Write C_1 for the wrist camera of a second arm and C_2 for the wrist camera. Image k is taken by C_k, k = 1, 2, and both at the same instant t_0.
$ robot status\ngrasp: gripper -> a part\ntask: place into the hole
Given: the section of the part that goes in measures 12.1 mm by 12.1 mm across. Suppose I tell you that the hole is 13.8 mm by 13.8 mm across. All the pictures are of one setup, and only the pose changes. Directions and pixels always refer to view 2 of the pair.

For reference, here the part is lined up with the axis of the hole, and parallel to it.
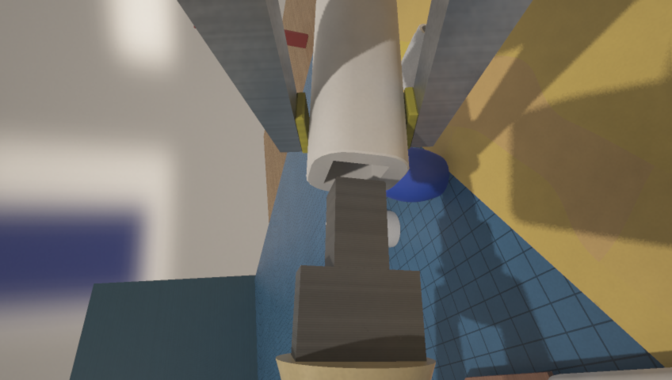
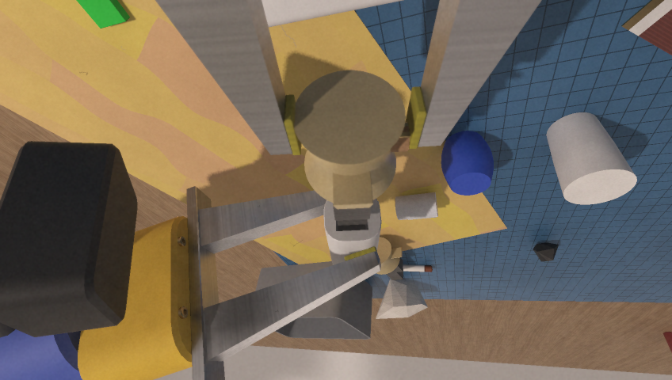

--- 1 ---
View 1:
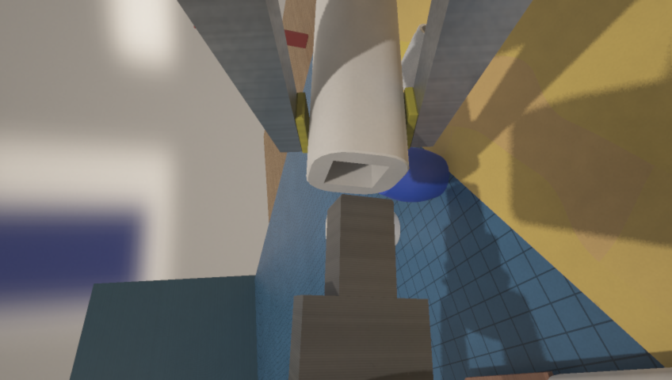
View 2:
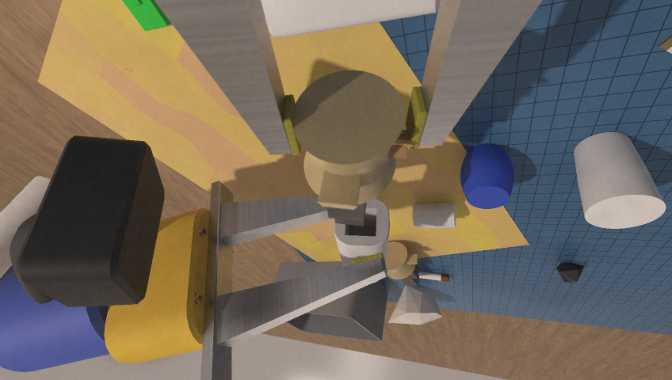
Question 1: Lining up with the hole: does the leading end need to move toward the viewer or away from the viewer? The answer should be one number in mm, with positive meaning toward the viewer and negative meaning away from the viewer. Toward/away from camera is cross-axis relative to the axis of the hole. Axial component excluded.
0.5
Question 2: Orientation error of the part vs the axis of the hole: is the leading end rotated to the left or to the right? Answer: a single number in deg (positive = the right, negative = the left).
-2.3
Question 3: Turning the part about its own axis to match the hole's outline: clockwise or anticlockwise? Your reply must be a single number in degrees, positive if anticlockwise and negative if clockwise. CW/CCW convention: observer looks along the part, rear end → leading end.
3.9
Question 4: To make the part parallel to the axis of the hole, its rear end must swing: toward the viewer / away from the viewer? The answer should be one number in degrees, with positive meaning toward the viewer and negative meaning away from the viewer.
-0.3
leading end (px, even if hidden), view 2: (351, 212)
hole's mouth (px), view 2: (361, 221)
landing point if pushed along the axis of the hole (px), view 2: (352, 221)
